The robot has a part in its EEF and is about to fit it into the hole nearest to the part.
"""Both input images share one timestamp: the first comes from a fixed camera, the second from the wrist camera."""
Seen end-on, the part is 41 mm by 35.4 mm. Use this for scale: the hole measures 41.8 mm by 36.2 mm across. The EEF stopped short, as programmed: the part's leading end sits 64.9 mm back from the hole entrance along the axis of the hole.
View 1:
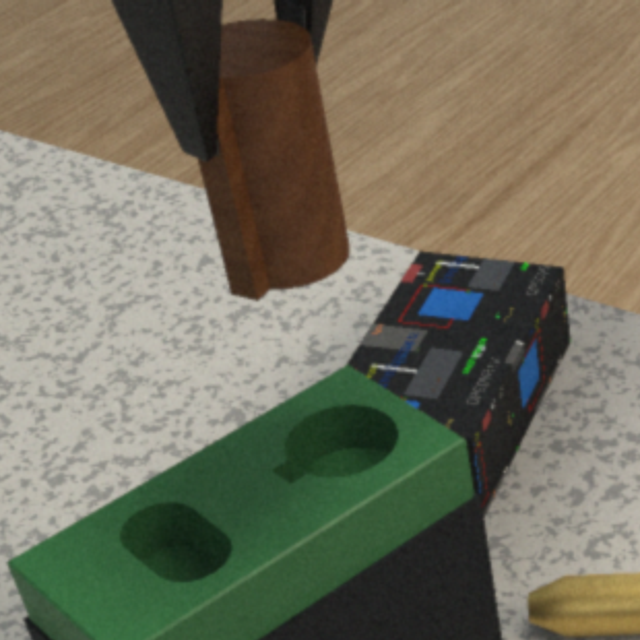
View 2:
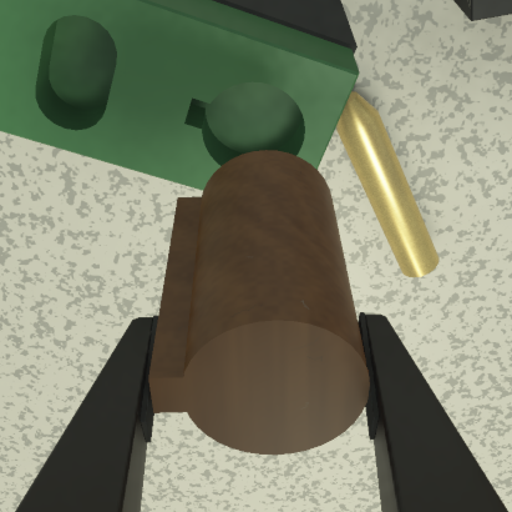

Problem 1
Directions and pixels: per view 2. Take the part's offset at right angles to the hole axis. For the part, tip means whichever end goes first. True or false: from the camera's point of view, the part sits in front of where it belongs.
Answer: True

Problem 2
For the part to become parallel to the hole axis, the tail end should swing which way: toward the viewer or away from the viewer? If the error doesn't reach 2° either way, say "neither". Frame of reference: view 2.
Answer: neither

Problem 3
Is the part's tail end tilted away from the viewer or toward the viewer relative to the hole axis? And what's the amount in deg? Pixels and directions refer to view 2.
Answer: 0°

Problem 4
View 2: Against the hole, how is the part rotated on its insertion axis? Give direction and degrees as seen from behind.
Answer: Anticlockwise 20°

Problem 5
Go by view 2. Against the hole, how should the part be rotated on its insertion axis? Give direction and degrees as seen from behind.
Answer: Clockwise 20°

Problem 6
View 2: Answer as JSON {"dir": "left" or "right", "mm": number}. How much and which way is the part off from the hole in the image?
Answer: {"dir": "right", "mm": 3.9}
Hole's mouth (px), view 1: [341, 440]
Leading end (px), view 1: [290, 256]
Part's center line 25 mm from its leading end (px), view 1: [274, 181]
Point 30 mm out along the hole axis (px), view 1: [325, 364]
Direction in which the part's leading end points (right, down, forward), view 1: [0.05, 0.76, 0.65]
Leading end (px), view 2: [266, 210]
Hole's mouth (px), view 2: [253, 131]
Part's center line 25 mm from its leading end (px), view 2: [269, 265]
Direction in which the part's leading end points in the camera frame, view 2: [-0.02, -0.56, 0.83]
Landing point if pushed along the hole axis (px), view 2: [264, 111]
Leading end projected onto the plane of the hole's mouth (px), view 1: [328, 427]

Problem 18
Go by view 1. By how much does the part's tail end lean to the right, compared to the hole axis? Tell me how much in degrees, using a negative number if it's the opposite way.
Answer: 0

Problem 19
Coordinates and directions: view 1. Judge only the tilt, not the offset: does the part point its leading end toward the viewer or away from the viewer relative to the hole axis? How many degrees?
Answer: 1° toward
